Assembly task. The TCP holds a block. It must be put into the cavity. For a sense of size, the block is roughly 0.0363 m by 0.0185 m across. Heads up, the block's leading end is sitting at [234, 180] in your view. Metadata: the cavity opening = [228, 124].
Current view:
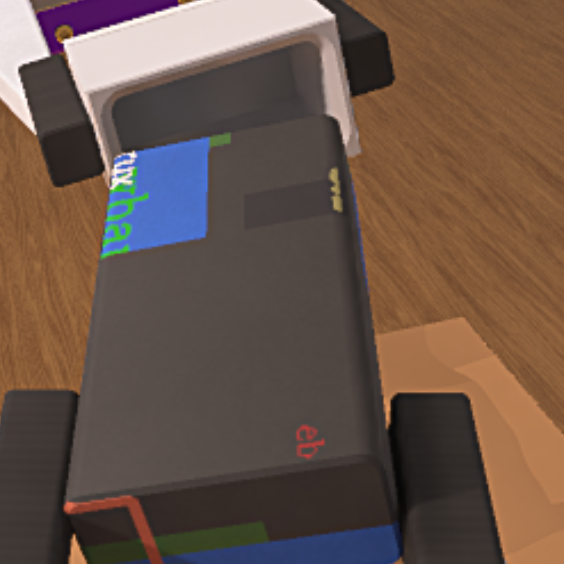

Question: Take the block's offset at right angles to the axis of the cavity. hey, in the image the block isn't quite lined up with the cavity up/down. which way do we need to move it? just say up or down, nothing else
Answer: up
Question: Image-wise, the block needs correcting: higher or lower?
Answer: Higher
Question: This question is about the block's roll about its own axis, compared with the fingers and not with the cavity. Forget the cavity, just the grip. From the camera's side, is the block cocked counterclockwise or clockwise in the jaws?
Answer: counterclockwise
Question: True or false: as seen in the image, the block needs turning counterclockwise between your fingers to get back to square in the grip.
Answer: False
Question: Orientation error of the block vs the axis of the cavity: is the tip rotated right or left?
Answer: Right
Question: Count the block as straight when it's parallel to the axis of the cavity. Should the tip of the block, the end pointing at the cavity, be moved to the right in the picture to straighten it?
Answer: No
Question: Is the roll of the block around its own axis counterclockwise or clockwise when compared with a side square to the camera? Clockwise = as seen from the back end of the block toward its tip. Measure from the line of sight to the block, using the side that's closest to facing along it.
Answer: Counterclockwise
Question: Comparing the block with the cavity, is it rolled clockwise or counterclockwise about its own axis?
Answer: Counterclockwise
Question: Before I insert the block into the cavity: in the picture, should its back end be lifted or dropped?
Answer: Lifted
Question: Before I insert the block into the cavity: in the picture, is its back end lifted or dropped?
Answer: Dropped
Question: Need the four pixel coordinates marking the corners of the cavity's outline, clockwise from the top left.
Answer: [109, 104], [320, 40], [342, 142], [138, 206]
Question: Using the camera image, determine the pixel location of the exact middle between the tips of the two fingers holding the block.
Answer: [234, 419]
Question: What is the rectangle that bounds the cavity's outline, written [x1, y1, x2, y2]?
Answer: [109, 40, 342, 206]
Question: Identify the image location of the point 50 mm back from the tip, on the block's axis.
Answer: [234, 403]
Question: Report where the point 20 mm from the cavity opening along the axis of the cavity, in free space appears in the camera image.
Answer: [258, 166]
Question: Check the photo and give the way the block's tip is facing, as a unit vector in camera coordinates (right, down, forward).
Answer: [0.05, -0.57, 0.82]
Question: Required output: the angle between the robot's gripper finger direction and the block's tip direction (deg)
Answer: 0 degrees
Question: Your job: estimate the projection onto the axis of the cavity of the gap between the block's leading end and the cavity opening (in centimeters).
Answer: 1.52 cm
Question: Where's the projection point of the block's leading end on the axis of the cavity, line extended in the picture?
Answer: [251, 155]
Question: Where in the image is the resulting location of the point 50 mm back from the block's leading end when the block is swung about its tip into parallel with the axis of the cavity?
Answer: [330, 328]
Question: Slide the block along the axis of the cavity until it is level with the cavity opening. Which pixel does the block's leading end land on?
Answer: [212, 148]
